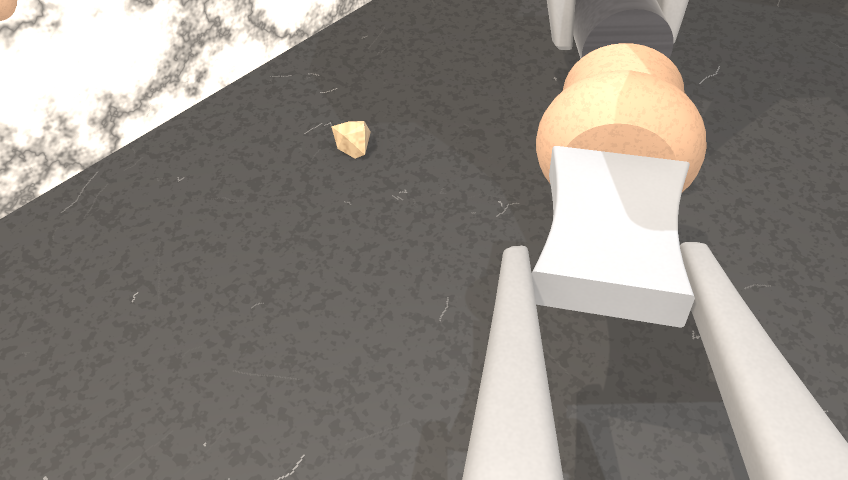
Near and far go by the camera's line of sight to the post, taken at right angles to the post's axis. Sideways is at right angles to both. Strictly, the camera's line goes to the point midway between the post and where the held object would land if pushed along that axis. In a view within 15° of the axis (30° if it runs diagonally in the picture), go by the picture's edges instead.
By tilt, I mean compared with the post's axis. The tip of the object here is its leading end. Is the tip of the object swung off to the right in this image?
Yes.
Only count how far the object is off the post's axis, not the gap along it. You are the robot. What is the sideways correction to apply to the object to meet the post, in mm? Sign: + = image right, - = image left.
+5 mm
